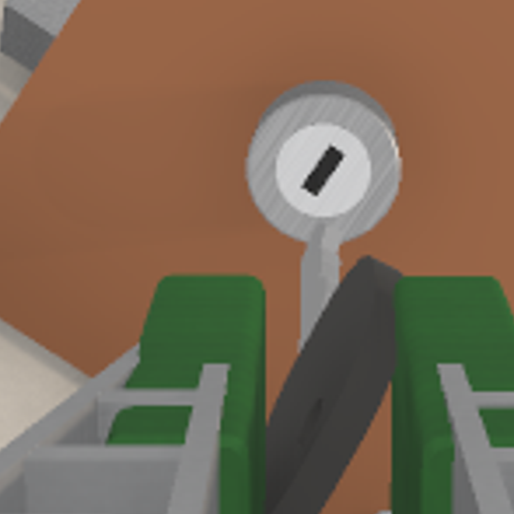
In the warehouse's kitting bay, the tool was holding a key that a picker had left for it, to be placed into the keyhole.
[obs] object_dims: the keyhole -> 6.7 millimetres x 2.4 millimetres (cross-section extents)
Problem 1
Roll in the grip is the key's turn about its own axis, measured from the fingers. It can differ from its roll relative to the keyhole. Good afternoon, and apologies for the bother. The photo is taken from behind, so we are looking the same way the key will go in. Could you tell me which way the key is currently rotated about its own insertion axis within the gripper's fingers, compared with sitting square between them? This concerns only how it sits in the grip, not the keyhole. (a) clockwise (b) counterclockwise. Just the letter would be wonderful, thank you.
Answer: a

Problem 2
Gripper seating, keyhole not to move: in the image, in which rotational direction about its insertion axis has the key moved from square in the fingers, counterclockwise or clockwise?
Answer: Clockwise

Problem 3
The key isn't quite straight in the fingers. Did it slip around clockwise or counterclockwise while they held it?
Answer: It slipped around clockwise, 27 degrees.

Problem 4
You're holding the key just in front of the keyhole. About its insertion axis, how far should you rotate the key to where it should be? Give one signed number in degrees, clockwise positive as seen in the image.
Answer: +6°

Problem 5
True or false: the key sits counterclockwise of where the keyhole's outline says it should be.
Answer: True.

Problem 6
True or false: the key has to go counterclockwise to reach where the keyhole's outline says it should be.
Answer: False.

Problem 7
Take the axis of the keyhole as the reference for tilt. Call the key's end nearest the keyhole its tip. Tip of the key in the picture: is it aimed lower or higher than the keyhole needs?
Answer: higher

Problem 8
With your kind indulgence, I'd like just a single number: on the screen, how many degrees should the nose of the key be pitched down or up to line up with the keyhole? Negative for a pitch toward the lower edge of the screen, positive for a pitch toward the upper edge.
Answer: -2°

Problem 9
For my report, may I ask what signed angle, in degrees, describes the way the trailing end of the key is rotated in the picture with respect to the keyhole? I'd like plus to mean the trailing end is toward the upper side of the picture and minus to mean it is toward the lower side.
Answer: -2°

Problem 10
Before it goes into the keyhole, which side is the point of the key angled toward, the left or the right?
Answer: It's angled toward the left.

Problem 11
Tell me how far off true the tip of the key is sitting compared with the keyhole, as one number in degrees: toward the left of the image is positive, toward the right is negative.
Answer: 2°

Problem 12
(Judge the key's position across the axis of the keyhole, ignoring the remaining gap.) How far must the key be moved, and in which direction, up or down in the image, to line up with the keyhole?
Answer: 2.2 mm up

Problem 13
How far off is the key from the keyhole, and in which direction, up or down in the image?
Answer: 2.2 mm down

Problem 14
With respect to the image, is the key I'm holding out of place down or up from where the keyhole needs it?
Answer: down
